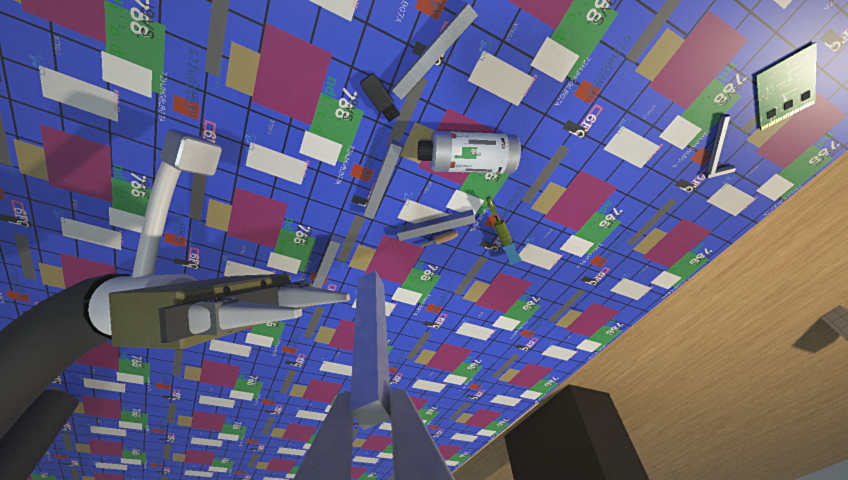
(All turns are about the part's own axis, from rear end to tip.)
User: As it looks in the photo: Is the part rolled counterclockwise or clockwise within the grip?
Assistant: Counterclockwise
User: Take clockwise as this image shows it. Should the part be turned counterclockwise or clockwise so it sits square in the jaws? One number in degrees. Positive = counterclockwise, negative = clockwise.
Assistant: -26
